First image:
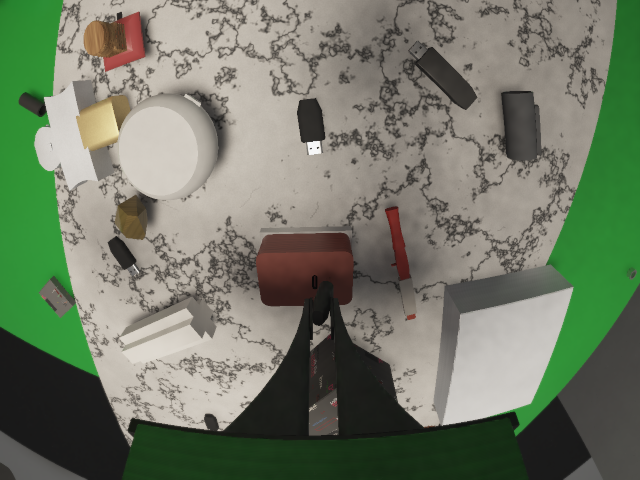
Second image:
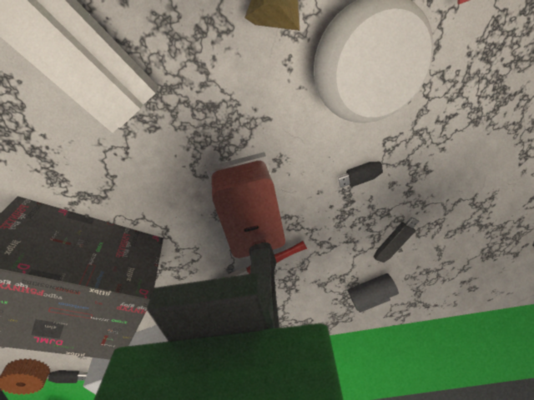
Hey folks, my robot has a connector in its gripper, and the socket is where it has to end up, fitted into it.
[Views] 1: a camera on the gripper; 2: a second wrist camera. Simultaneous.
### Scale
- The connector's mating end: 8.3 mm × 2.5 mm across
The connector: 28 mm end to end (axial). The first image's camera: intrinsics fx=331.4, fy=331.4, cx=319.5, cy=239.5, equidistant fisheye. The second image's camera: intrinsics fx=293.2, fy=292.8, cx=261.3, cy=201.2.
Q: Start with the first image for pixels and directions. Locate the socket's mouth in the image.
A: (314, 282)
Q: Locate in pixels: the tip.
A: (329, 283)
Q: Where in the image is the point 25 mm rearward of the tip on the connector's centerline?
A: (319, 313)
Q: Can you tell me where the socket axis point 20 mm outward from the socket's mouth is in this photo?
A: (314, 305)
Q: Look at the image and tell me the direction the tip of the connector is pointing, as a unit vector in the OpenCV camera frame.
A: [0.20, -0.41, 0.89]
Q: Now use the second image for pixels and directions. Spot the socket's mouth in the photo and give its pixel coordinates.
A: (251, 228)
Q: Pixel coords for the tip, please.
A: (258, 242)
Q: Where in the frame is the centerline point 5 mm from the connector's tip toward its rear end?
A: (259, 247)
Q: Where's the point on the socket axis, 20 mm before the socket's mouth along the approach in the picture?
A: (256, 253)
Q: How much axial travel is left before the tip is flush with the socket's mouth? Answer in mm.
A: 4 mm
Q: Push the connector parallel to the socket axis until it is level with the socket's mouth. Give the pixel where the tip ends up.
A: (257, 237)
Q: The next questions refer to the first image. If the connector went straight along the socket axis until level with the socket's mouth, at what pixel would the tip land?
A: (329, 278)
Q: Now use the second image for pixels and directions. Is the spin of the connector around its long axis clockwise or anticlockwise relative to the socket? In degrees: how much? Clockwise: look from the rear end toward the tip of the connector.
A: 0°
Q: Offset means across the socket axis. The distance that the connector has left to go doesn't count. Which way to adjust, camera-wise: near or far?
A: Near.
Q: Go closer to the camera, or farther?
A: Closer.
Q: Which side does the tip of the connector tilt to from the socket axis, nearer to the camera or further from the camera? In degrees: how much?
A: further, 12°
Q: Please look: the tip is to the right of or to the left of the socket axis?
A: right
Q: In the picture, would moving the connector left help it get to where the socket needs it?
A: Yes
